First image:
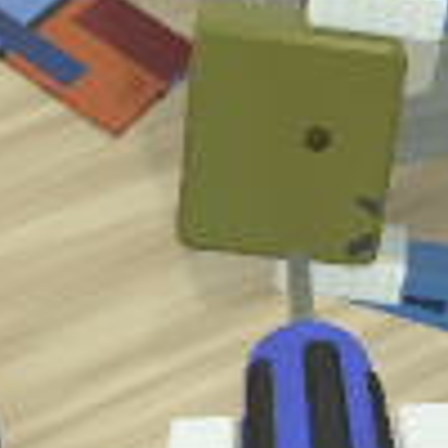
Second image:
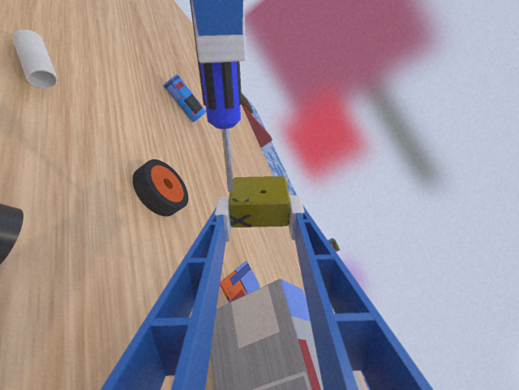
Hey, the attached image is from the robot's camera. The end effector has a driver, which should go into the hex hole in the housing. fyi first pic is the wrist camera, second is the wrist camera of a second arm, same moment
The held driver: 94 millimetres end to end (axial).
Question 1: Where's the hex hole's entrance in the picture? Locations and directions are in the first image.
(317, 140)
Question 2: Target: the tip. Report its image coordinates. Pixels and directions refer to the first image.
(297, 258)
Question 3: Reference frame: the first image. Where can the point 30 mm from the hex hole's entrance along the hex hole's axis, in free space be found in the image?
(325, 214)
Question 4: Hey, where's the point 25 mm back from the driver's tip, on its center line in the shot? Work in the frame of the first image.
(303, 329)
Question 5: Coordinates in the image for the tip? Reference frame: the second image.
(230, 191)
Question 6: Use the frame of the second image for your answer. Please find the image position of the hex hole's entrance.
(262, 191)
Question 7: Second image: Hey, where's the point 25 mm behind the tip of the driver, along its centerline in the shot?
(227, 149)
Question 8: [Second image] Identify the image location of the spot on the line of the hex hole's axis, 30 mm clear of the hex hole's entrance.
(262, 139)
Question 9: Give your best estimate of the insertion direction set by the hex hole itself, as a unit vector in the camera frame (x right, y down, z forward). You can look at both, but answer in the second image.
[0.02, 0.84, 0.54]
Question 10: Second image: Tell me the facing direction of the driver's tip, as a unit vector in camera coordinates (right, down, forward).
[0.02, 0.84, 0.55]
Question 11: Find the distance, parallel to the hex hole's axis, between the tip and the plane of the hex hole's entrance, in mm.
0.2 mm
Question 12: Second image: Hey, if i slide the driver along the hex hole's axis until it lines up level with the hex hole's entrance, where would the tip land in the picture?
(230, 191)
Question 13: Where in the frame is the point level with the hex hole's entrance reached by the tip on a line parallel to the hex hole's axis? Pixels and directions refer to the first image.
(297, 257)
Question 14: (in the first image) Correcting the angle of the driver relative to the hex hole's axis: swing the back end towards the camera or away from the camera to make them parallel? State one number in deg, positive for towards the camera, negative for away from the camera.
0
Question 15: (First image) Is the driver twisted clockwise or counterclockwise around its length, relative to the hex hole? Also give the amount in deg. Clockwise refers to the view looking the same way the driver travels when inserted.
Hard to tell from this view: probably between 21° clockwise and 22° counterclockwise. I'd look again from closer, or from another side.
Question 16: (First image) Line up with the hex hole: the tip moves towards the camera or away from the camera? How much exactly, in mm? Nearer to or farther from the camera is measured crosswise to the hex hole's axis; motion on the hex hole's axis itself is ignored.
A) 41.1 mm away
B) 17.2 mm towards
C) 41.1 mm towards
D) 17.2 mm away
B
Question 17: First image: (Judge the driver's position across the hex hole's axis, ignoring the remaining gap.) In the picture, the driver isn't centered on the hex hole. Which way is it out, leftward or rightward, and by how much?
Leftward, 4.1 mm
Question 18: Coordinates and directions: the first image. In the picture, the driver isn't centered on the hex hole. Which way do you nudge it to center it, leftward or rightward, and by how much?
Rightward, 4.1 mm
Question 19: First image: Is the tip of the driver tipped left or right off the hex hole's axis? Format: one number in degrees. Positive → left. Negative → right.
1
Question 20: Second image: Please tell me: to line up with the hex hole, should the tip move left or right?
Right
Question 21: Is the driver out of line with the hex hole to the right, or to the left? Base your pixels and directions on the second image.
left
